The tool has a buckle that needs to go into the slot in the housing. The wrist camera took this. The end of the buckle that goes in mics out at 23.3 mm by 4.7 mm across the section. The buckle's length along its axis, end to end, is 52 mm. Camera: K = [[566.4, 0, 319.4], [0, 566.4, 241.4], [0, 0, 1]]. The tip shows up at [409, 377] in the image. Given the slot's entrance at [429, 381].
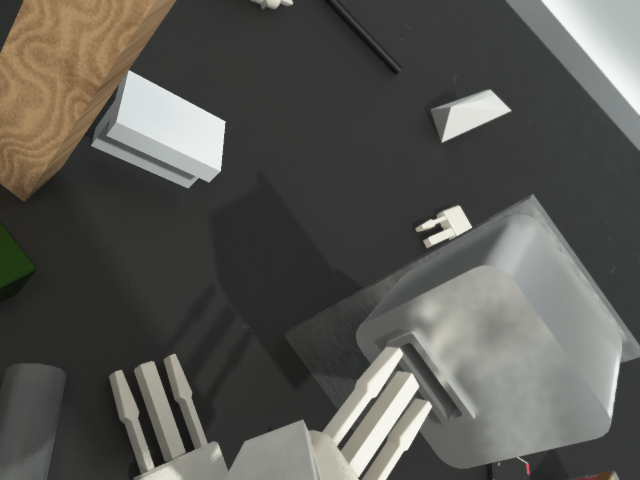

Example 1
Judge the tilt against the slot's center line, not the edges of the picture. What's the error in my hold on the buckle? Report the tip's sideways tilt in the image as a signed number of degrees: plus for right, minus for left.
2°

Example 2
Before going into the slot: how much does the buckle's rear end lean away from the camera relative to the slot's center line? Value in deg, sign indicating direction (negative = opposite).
17
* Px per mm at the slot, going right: 3.9

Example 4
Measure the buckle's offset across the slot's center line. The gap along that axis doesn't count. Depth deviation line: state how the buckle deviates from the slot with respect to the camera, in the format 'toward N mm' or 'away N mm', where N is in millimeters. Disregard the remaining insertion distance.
toward 1.6 mm

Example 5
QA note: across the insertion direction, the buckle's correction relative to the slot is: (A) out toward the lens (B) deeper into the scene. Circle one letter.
B
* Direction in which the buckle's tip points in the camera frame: [0.59, -0.59, 0.56]
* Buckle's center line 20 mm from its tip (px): [367, 437]
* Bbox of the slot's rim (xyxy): [395, 342, 463, 420]
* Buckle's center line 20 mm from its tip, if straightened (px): [377, 427]
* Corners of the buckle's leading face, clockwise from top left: [385, 346], [399, 348], [432, 407], [418, 404]

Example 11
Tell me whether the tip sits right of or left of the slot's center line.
Left

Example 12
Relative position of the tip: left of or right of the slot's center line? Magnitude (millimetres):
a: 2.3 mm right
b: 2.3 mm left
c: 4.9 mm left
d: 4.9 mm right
c

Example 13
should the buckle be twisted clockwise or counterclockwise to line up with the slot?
counterclockwise
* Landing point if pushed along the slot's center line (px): [415, 367]
